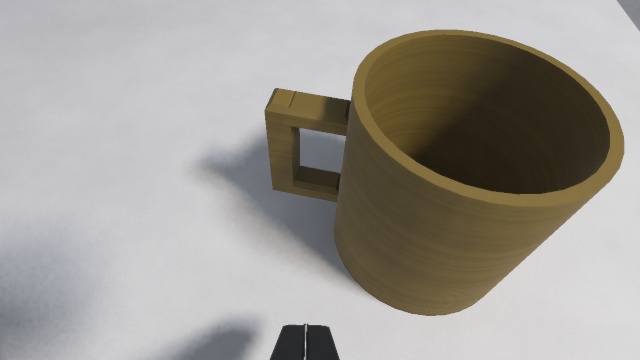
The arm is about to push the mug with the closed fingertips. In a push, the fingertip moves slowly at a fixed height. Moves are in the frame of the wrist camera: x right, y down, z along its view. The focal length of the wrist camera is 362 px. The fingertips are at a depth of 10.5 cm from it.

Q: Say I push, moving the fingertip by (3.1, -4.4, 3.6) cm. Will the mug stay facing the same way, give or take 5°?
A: No.

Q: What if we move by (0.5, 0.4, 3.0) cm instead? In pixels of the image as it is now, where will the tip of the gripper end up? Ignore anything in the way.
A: (323, 306)

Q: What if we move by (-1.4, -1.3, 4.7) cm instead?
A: (276, 253)

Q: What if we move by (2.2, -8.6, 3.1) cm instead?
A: (367, 66)
